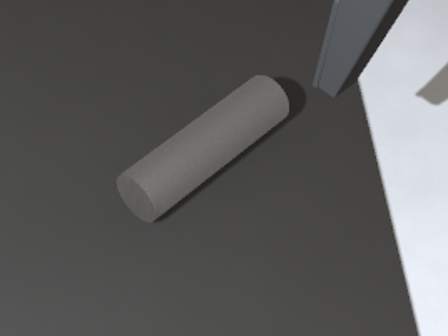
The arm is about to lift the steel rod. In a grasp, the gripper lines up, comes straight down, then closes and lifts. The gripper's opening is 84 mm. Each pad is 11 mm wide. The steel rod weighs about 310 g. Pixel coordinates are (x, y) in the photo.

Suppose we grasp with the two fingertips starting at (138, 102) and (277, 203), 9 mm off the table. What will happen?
It's held firmly, and lifts cleanly.
